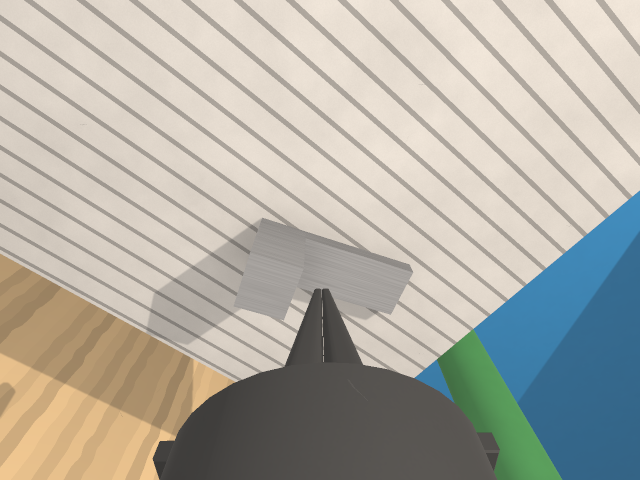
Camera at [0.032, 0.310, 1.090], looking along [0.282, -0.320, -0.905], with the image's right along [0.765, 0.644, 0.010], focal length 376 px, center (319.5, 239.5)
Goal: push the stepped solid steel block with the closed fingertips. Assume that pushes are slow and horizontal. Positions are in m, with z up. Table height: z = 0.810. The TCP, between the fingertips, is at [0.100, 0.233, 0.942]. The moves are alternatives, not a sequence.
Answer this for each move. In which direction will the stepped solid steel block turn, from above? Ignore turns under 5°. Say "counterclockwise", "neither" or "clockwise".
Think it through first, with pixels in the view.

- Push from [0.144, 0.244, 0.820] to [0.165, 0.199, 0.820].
Center of mass: [301, 269]
Path: [371, 234] to [353, 286]
Looking along the push, its line passes 0.047 m left of the center of mass.
Pushing on the left turns it clockwise.
Answer: clockwise

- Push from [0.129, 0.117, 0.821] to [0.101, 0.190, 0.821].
Center of mass: [301, 269]
Path: [260, 324] to [286, 250]
Looking along the push, its line passes 0.015 m left of the center of mass.
Pushing on the left turns it clockwise.
Answer: clockwise

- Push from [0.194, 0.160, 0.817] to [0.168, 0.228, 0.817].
Center of mass: [301, 269]
Path: [347, 330] to [379, 263]
Looking along the push, its line passes 0.061 m right of the center of mass.
Pushing on the right turns it counterclockwise.
Answer: counterclockwise

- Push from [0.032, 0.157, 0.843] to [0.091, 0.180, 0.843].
Center of mass: [301, 269]
Path: [181, 240] to [264, 265]
The line of the push goes through the center of mass.
That leaves almost no lever to turn it.
Answer: neither

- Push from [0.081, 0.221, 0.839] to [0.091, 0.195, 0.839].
Center of mass: [301, 269]
Path: [289, 216] to [278, 249]
Looking along the push, its line passes 0.023 m right of the center of mass.
Pushing on the right turns it counterclockwise.
Answer: counterclockwise

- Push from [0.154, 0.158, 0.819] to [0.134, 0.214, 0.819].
Center of mass: [301, 269]
Path: [312, 309] to [336, 251]
Looking along the push, its line passes 0.024 m right of the center of mass.
Pushing on the right turns it counterclockwise.
Answer: counterclockwise

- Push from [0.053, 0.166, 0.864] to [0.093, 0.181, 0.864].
Center of mass: [301, 269]
Path: [205, 263] to [265, 281]
Looking along the push, its line passes 0.001 m left of the center of mass.
That leaves almost no lever to turn it.
Answer: neither
